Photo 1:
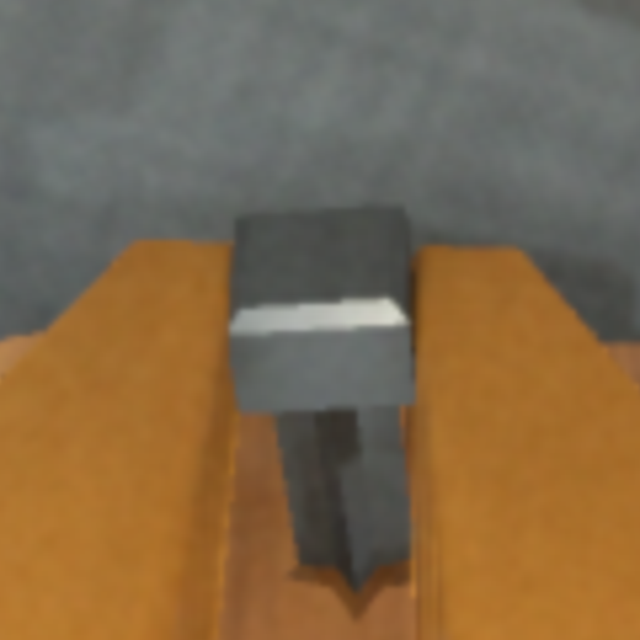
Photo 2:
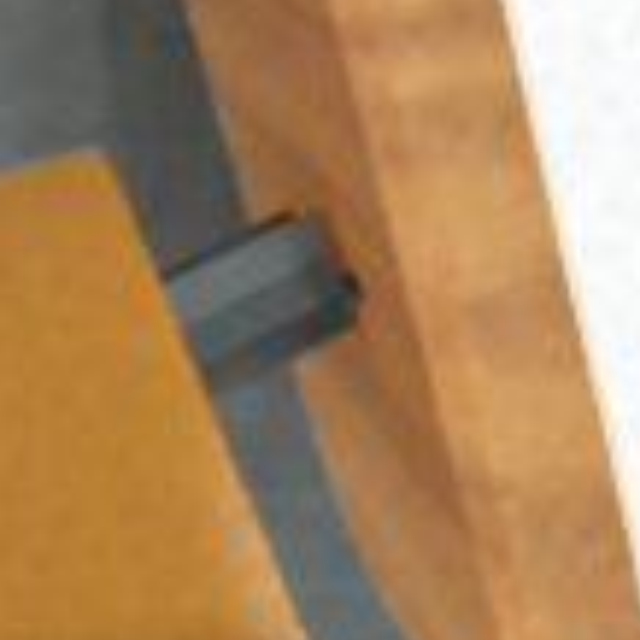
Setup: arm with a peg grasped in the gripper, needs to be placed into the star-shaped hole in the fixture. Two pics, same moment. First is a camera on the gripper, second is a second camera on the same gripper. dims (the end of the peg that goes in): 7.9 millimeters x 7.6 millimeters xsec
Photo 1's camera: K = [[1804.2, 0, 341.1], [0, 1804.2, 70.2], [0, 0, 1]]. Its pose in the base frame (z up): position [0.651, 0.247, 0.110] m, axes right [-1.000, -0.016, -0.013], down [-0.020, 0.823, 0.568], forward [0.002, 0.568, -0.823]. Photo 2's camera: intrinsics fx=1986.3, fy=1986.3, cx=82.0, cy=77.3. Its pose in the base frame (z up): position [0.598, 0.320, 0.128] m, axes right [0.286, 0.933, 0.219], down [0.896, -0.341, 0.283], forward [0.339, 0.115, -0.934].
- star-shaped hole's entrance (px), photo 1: [356, 560]
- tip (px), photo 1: [357, 546]
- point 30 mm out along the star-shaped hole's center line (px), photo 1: [367, 214]
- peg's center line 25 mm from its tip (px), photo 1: [318, 266]
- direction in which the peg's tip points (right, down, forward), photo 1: [0.10, 0.82, 0.56]
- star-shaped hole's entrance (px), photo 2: [336, 263]
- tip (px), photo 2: [322, 263]
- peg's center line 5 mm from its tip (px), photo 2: [245, 302]
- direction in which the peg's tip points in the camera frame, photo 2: [0.89, -0.44, 0.08]
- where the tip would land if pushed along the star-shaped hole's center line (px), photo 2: [332, 259]
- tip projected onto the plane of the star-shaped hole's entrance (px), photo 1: [357, 552]

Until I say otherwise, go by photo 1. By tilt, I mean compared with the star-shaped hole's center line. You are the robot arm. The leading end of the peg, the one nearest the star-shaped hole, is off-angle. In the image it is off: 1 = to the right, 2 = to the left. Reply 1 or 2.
1

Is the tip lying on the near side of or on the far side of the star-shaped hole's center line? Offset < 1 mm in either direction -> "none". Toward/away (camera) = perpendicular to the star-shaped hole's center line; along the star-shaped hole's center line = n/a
none

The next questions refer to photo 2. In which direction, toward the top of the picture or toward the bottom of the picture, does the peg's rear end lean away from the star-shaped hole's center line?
down

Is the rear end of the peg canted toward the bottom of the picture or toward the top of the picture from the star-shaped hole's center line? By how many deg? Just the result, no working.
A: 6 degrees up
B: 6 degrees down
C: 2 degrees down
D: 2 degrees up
B
